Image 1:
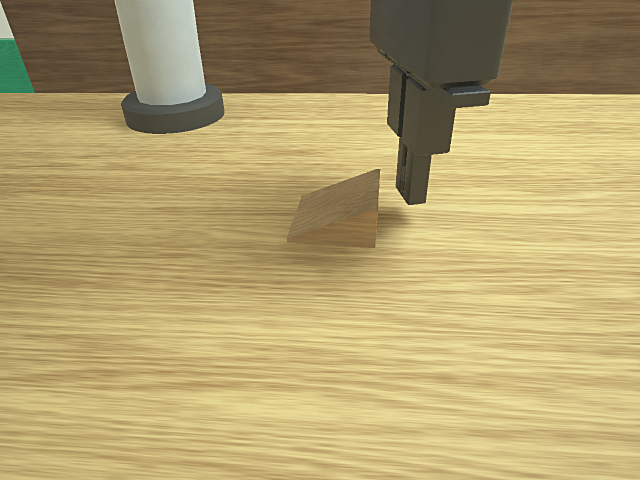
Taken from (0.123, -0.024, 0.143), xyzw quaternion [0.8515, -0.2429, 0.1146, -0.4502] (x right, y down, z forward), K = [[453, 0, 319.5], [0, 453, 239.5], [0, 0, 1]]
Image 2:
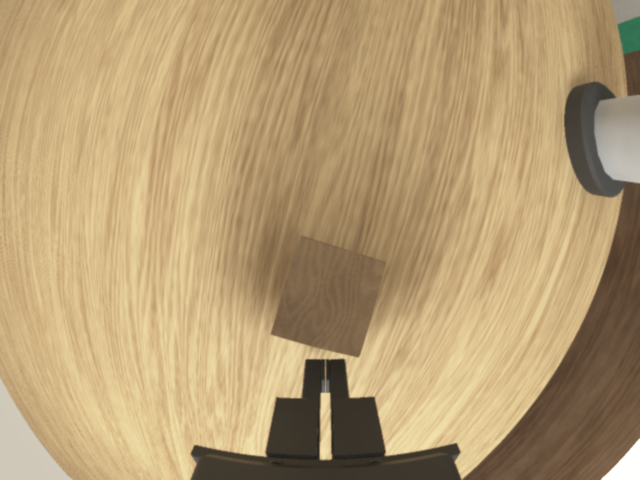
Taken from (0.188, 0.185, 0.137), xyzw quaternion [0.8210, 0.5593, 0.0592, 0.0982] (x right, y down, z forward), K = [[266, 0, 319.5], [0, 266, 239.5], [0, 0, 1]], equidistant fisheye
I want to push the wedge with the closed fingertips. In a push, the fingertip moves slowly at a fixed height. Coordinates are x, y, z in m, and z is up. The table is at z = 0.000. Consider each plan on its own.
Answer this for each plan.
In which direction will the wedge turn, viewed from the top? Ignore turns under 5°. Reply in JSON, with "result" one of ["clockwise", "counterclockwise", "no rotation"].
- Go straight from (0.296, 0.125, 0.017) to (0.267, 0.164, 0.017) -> {"result": "counterclockwise"}
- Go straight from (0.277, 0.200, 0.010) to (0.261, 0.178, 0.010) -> {"result": "no rotation"}
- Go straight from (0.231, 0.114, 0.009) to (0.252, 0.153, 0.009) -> {"result": "counterclockwise"}
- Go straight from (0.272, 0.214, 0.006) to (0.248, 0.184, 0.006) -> {"result": "counterclockwise"}
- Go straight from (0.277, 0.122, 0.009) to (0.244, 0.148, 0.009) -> {"result": "clockwise"}
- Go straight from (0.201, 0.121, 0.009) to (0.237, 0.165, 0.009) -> {"result": "clockwise"}
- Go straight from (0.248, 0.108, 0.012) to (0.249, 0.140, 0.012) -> {"result": "no rotation"}
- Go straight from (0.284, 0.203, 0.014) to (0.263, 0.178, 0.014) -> {"result": "no rotation"}
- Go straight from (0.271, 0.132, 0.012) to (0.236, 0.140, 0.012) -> {"result": "clockwise"}
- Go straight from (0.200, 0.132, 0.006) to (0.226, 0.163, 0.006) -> {"result": "clockwise"}
